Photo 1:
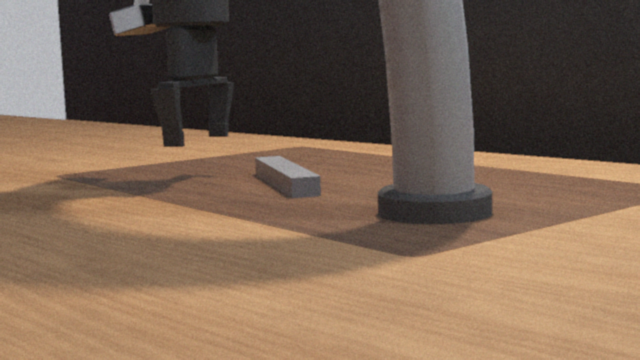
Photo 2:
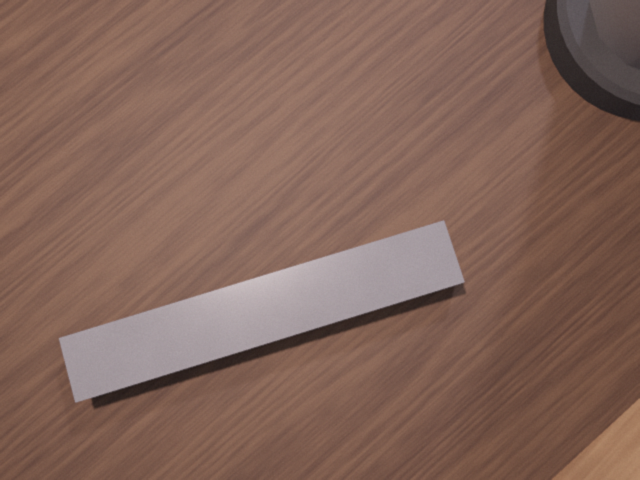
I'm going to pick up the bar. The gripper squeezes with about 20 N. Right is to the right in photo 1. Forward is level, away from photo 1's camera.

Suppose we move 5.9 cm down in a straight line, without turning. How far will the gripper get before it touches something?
About 4.3 cm
